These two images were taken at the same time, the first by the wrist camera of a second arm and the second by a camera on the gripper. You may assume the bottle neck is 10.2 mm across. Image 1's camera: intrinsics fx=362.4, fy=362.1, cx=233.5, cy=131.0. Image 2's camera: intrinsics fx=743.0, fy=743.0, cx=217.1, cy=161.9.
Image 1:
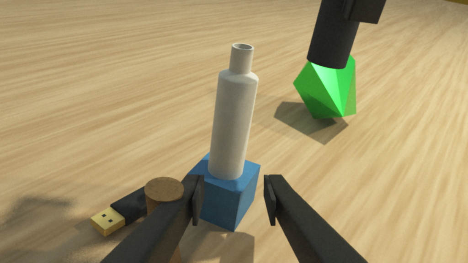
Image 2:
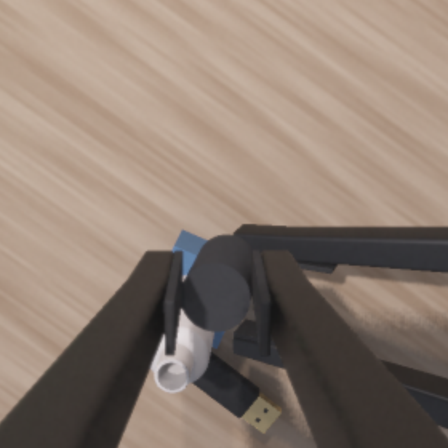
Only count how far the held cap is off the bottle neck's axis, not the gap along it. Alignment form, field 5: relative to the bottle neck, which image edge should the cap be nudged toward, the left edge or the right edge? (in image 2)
Left edge
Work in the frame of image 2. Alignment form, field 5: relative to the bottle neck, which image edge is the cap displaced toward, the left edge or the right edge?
Right edge
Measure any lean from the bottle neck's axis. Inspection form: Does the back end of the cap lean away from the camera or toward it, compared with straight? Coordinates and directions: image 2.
The back end leans 2° toward the camera.
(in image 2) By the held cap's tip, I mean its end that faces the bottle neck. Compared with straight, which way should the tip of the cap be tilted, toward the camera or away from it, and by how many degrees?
Toward the camera, 2°
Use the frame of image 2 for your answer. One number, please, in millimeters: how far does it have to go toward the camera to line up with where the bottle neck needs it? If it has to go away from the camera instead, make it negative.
-36.9 mm
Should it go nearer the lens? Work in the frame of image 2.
No
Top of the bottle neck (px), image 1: [243, 46]
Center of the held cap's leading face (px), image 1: [325, 62]
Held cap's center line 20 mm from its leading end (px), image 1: [340, 13]
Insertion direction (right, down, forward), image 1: [-0.13, 0.87, 0.48]
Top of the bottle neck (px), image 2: [171, 376]
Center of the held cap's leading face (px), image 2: [226, 263]
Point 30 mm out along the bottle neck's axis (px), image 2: [155, 429]
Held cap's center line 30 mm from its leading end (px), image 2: [215, 295]
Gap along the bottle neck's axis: 2.1 mm
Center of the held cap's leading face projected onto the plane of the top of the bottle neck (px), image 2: [227, 261]
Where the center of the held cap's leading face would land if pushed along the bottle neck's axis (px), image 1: [324, 67]
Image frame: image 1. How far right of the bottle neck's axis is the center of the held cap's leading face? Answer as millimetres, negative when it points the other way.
36.2
